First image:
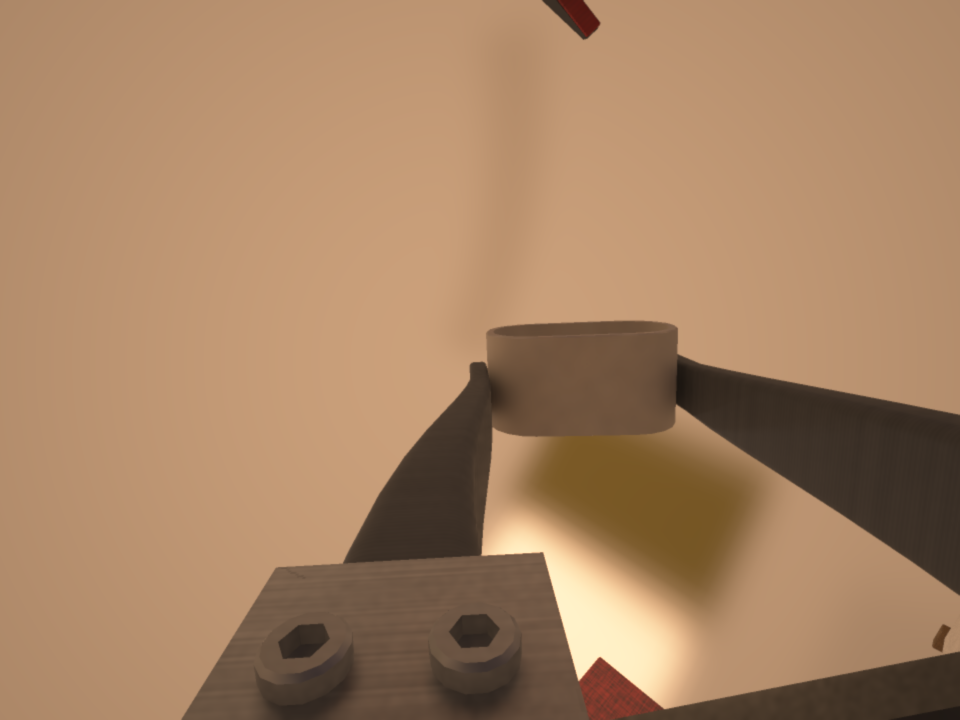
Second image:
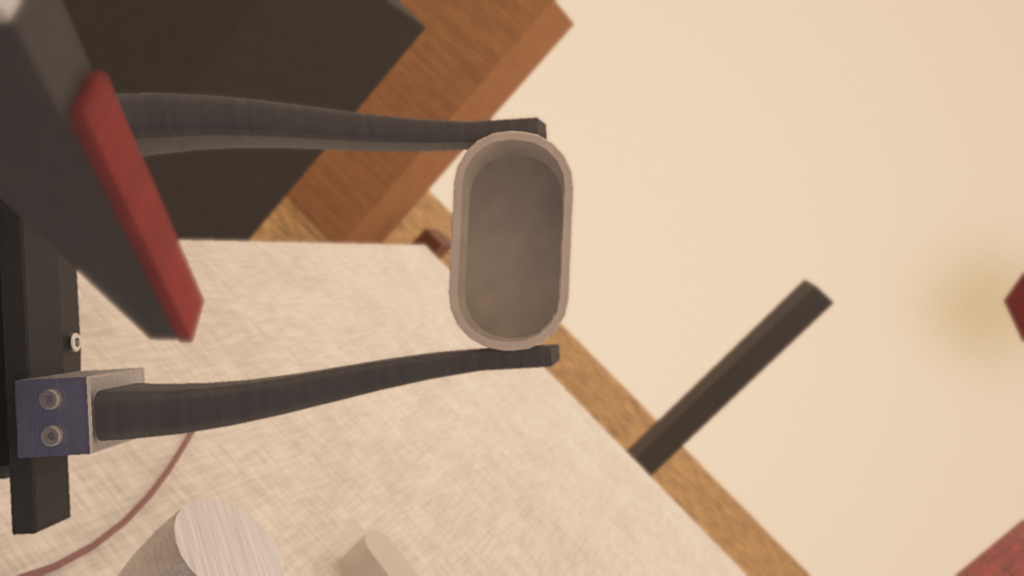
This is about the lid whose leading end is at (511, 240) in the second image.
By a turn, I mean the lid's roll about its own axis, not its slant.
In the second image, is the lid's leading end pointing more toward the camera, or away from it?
toward
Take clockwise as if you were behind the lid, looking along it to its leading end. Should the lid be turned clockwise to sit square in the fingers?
yes
